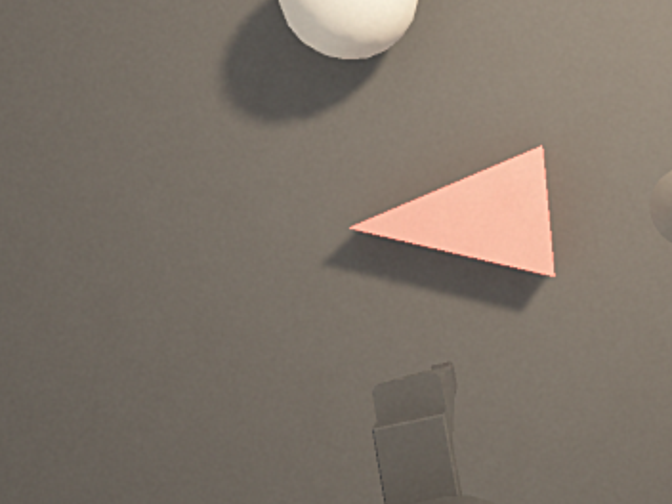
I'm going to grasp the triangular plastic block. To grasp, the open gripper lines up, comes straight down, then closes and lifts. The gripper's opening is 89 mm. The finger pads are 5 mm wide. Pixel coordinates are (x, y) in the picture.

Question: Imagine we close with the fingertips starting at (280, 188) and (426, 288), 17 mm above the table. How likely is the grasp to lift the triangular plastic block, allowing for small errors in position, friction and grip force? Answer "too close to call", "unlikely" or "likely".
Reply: unlikely
